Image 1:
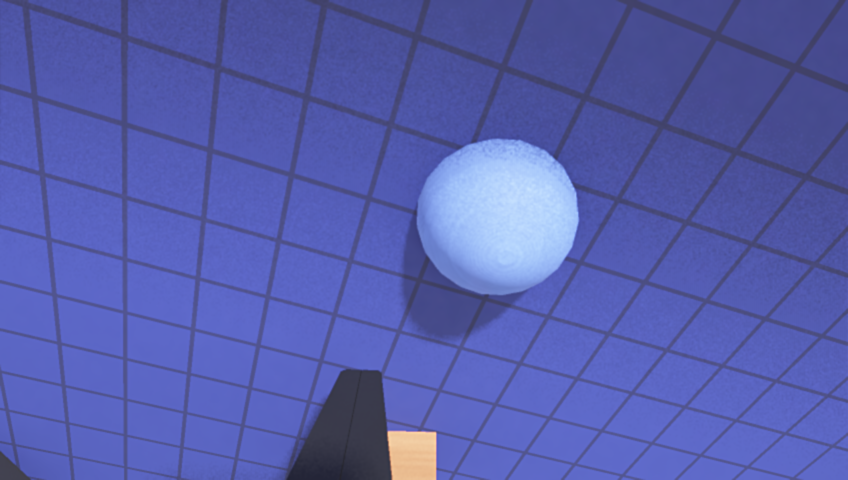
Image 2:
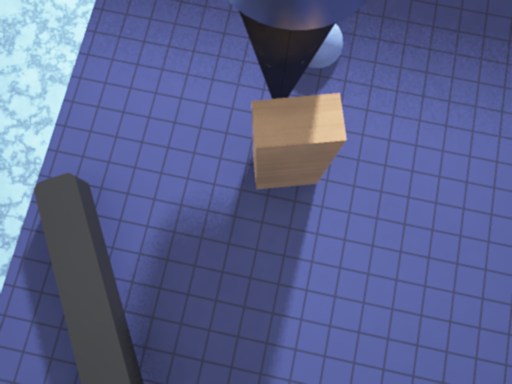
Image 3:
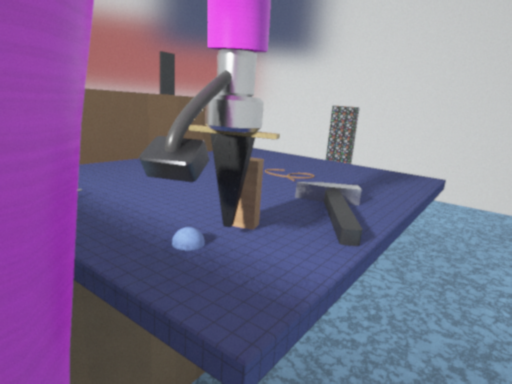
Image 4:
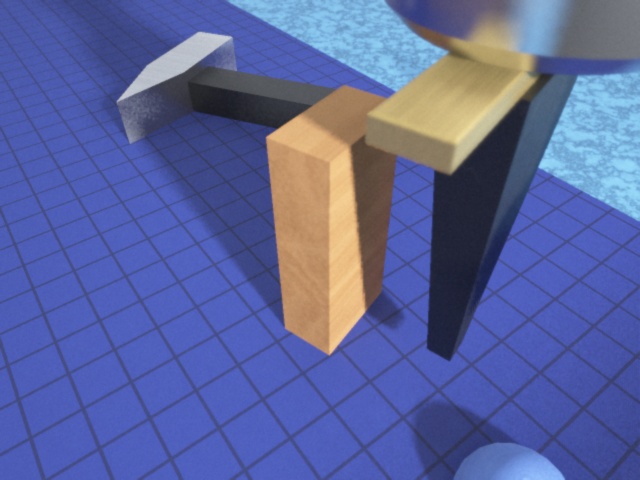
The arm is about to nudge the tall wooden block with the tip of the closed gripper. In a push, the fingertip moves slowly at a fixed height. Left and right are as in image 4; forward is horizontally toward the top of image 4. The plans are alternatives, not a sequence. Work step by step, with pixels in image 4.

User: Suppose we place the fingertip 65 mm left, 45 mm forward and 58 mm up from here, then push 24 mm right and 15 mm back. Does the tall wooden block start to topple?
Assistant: Center of mass: (336, 231)
Path: (268, 152) to (335, 175)
The push is 72 mm up, and the edge of the base is 12 mm past the center of mass.
Tipping takes table friction over about 0.2, and most tables have more.
Answer: Yes.

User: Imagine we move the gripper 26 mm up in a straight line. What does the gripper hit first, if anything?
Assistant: Path of the gripper's tip: (443, 348) to (456, 303)
Height above the table: 14 mm to 40 mm
Nothing is in the way.
Answer: Nothing

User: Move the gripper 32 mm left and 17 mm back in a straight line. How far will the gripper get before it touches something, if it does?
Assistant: Path of the gripper's tip: (443, 348) to (362, 388)
Height above the table: 14 mm to 14 mm
Nothing is in the way.
Answer: All the way

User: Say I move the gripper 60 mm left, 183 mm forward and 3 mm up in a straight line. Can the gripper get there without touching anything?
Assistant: Path of the gripper's tip: (443, 348) to (299, 106)
Height above the table: 14 mm to 17 mm
After 39 mm, a finger hits the tall wooden block at (374, 125).
Answer: No.
